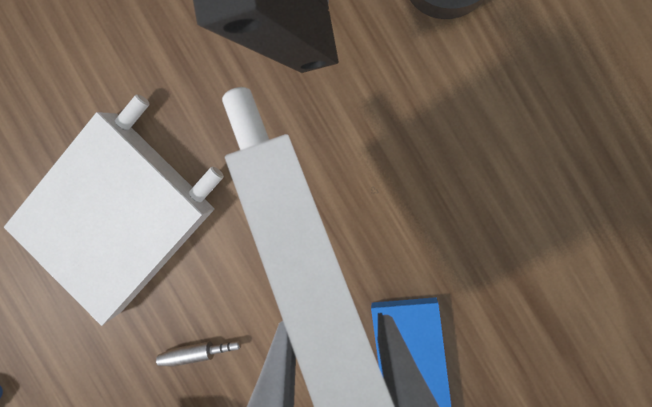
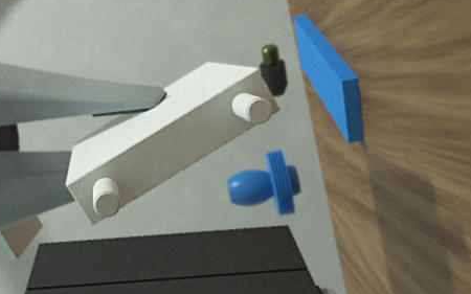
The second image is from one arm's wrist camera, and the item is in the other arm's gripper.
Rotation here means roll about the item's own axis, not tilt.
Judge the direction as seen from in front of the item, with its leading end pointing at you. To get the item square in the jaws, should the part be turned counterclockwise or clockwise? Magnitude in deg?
Clockwise, 6.3 degrees
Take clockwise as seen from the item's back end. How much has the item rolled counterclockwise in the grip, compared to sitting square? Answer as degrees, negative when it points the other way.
-6.3
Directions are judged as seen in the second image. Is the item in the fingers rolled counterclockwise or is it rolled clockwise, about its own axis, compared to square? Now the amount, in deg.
Counterclockwise, 6.3 degrees
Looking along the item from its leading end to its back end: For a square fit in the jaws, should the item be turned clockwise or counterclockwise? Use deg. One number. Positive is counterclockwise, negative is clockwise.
-6.3
